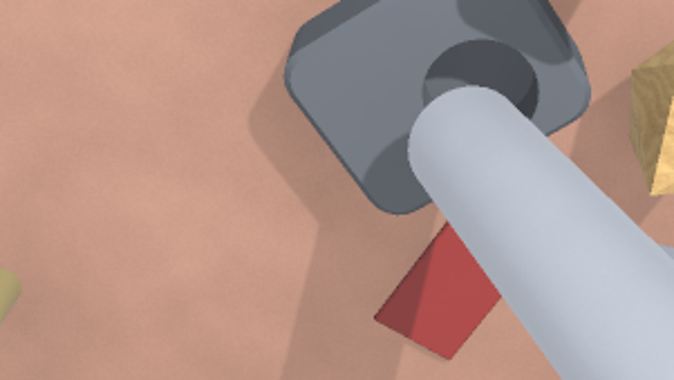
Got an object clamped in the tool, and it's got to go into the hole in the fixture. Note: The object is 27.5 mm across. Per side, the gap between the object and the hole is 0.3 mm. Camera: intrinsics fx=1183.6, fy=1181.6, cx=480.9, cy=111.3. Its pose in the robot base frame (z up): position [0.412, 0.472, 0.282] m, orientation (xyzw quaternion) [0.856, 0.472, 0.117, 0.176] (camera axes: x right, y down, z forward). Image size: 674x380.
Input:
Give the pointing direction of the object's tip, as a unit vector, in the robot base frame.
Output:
[-0.14, -0.28, -0.95]
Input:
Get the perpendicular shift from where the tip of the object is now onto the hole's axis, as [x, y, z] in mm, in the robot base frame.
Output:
[-2.0, 5.9, 0.0]
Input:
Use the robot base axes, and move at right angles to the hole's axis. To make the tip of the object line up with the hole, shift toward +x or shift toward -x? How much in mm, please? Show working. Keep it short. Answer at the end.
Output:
Move to the right ≈ 4.2 mm, along [0.48, 0.88, 0.00]
Move further from the camera ≈ -4.6 mm, along [0.88, -0.48, 0.00]
x: 4.2 × 0.48 + -4.6 × 0.88 = -2.0 mm
Answer: -x, 2.0 mm
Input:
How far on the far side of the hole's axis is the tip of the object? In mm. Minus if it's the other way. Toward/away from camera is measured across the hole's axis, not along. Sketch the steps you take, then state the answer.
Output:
Tip at [465, 142], hole at [480, 94]
Gap along the axis ≈ 16.7 mm
Pushed straight in, it lands at [464, 112]
Its miss has a component of 17.5 px further from the camera
Scale that way ≈ 3.8 px/mm
Offset = 17.5 / 3.8 = 4.6 mm
Answer: 4.6
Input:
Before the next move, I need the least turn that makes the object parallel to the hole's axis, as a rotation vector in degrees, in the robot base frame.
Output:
[16, -8, 0]
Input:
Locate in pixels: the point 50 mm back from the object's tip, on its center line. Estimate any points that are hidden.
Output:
[552, 242]
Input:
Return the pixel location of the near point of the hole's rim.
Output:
[477, 39]
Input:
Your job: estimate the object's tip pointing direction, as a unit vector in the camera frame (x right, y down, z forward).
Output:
[-0.34, -0.36, 0.87]
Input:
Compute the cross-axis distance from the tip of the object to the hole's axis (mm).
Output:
6.2 mm
